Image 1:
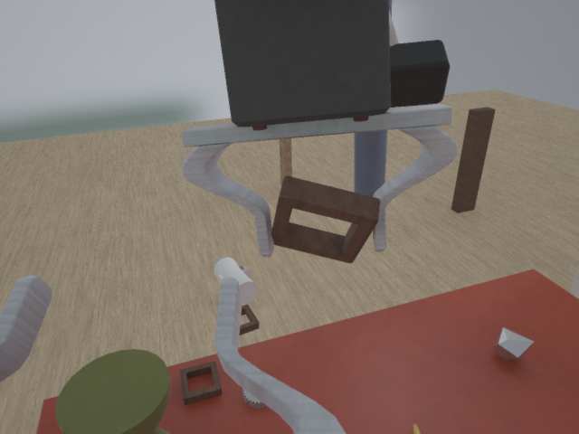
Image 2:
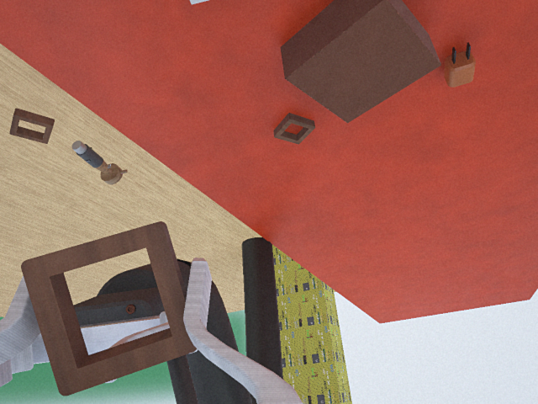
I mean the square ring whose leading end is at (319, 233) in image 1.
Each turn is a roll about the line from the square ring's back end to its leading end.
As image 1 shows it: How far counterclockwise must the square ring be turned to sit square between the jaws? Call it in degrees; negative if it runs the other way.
16.7
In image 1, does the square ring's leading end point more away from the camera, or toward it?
toward
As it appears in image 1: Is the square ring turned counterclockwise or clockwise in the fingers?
clockwise
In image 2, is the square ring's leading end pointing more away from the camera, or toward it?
away
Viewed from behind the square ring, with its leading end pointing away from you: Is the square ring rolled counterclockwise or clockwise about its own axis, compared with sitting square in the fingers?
counterclockwise
